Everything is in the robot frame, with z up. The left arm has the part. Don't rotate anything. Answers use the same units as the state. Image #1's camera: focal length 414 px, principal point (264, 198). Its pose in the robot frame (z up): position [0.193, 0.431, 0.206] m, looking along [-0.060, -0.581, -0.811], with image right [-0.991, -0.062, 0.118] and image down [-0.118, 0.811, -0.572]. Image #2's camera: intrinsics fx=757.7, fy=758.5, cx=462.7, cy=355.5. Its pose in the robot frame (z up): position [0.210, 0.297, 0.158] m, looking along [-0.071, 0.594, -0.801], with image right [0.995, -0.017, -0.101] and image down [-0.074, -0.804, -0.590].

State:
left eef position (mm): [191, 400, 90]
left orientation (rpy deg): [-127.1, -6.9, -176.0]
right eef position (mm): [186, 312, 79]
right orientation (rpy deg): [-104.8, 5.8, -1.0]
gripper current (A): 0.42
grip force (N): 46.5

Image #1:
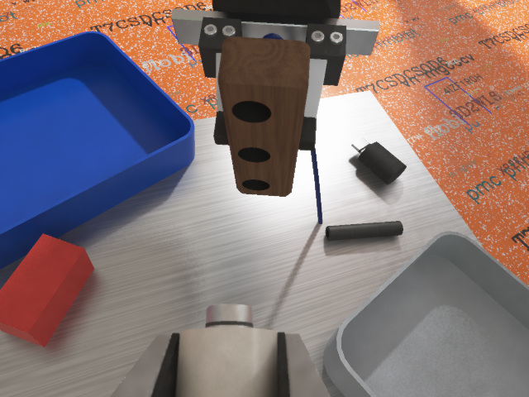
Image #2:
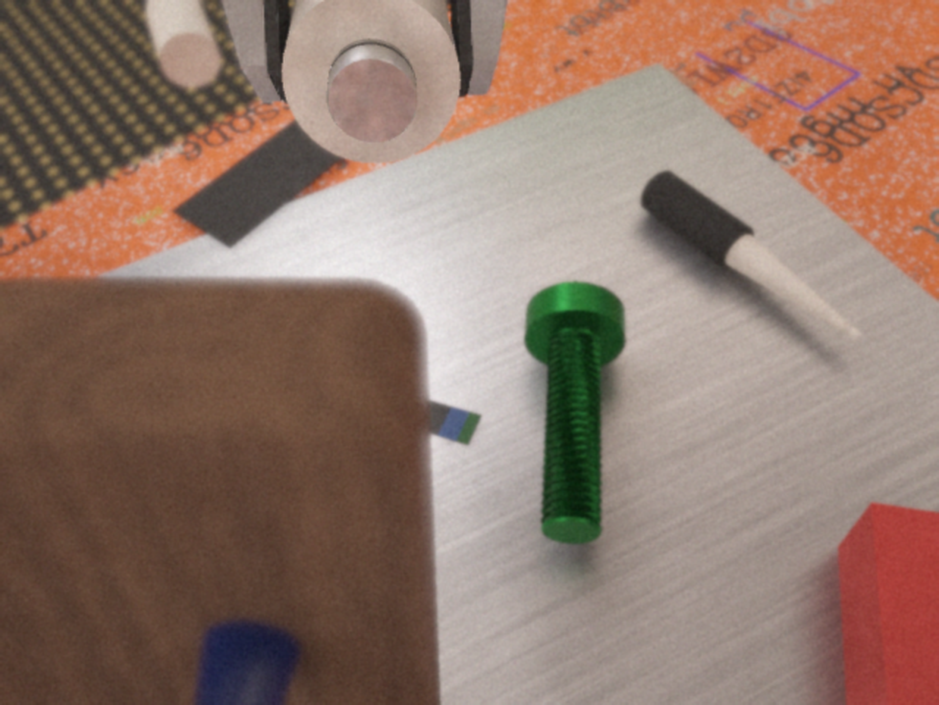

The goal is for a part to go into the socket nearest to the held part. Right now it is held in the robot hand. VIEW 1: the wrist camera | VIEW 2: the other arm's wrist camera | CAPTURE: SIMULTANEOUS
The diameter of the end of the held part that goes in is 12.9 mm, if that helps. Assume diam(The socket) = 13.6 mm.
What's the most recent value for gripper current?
0.42 A
